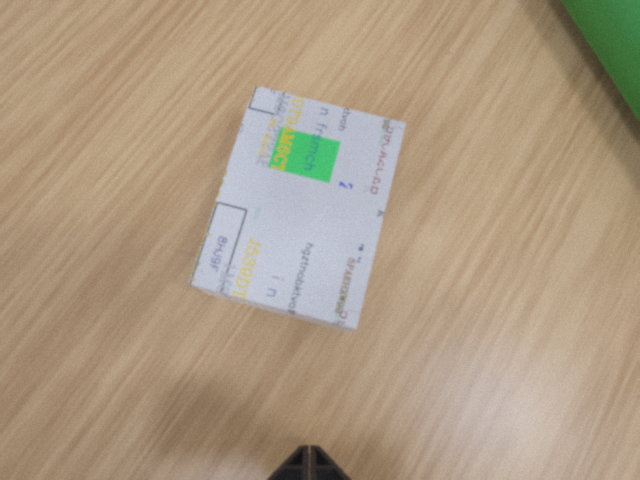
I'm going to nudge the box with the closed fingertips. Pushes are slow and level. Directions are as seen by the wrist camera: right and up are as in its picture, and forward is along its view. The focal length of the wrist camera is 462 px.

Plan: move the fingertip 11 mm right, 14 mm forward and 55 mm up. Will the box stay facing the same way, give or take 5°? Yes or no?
No

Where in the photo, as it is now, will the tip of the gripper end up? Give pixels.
(344, 269)
